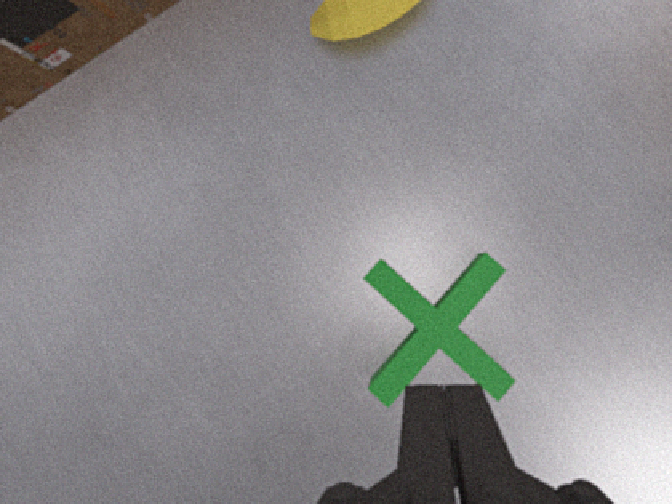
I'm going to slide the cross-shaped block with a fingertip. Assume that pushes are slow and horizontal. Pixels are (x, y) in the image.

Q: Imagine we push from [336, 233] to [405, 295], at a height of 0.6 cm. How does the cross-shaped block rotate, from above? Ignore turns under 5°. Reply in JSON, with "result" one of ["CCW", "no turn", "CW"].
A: {"result": "no turn"}
